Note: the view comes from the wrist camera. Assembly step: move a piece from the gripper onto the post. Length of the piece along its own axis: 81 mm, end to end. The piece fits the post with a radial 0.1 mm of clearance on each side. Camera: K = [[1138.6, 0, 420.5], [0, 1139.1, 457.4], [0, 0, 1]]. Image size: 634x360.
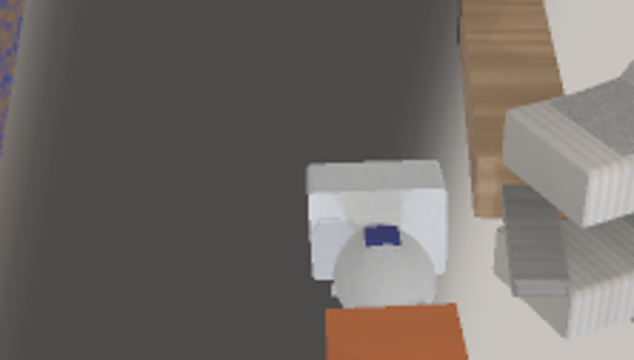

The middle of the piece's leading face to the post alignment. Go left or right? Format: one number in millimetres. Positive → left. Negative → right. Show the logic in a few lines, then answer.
Leading end at (374, 204), post at (541, 291)
Gap along the axis ≈ 1.7 mm
Pushed straight on, it lands at (374, 197)
Its miss has a component of 159.8 px left
Scale that way ≈ 7.31 px/mm
Offset = 159.8 / 7.31 = 21.9 mm
Final answer: -21.9
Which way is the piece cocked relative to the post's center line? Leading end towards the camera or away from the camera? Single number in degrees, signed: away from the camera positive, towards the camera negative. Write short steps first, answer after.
Leading end at (374, 204)
30 mm back along its center line: (390, 321)
If it were straight, that would be at (369, 344)
The difference has a component of 20.6 px towards the camera
At about 7.25 px/mm, that's 20.6 / 7.25 = 2.8 mm
Its back end leans asin(2.8 / 30) = 5° that way, so its leading end points away from the camera
Final answer: 5
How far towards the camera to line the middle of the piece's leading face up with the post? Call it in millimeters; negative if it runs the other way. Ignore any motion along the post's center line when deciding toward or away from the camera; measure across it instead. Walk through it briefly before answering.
Leading end at (374, 204), post at (541, 291)
Gap along the axis ≈ 1.7 mm
Pushed straight on, it lands at (374, 197)
Its miss has a component of 106.5 px towards the camera
Scale that way ≈ 6.23 px/mm
Offset = 106.5 / 6.23 = 17.1 mm
Final answer: -17.1
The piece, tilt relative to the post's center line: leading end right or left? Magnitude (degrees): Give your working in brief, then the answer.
Leading end at (374, 204)
30 mm back along its center line: (390, 321)
If it were straight, that would be at (369, 344)
The difference has a component of 23.5 px right
At about 8.97 px/mm, that's 23.5 / 8.97 = 2.6 mm
Its back end leans asin(2.6 / 30) = 5° that way, so its leading end points left
Final answer: Left, 5°
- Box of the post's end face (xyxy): [517, 286, 565, 296]
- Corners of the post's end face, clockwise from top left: (518, 286), (565, 287), (564, 296), (517, 295)
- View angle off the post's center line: 36°
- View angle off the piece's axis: 25°
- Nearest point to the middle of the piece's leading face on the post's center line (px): (542, 298)
